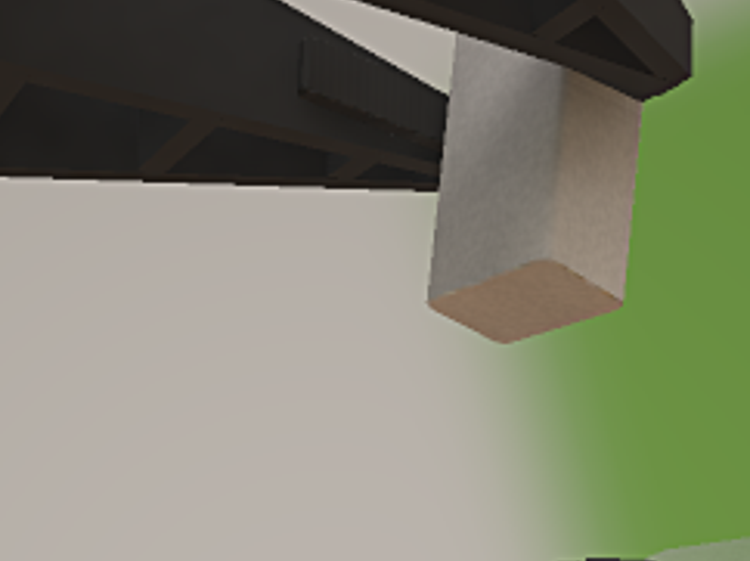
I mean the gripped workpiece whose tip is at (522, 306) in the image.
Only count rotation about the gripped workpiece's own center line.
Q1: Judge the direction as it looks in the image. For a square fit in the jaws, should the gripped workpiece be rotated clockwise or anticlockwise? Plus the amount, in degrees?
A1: 7 degrees anticlockwise
